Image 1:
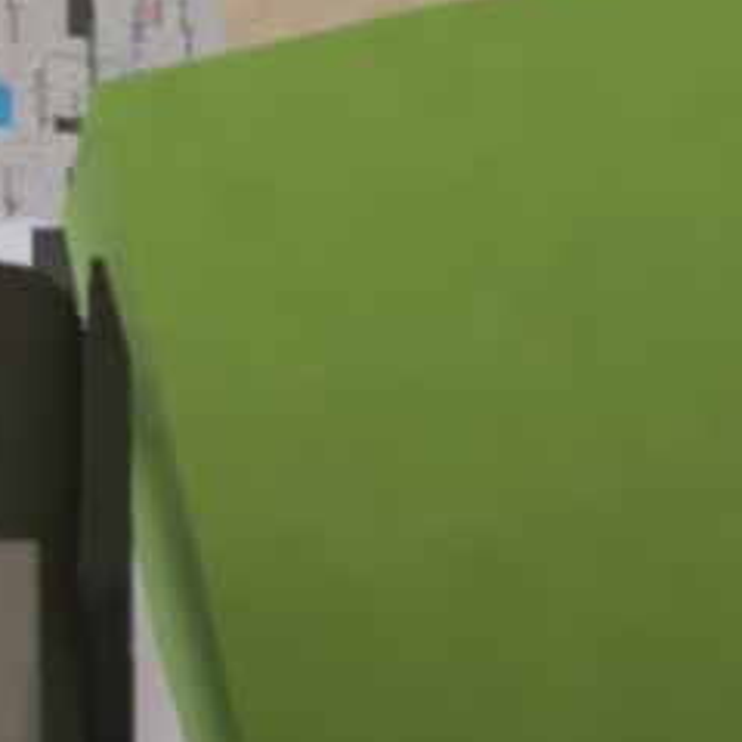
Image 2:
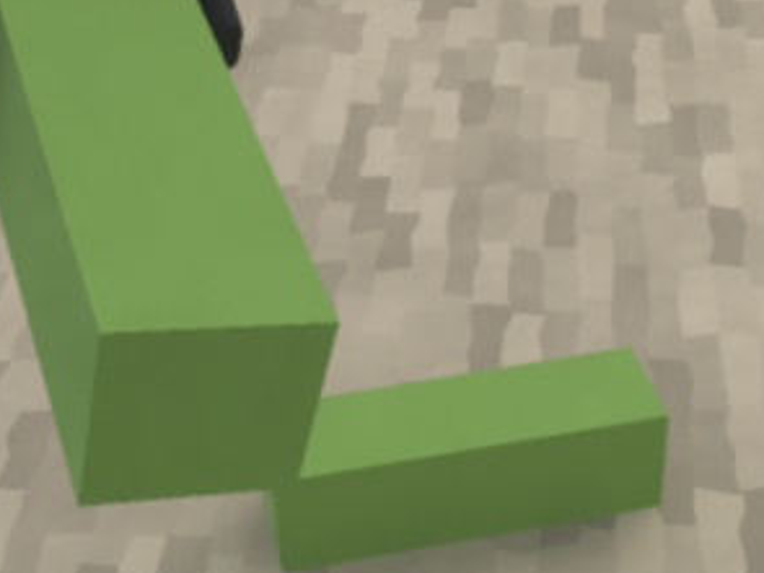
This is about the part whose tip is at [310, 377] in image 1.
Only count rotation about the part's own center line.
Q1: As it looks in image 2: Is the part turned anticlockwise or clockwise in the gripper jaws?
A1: clockwise
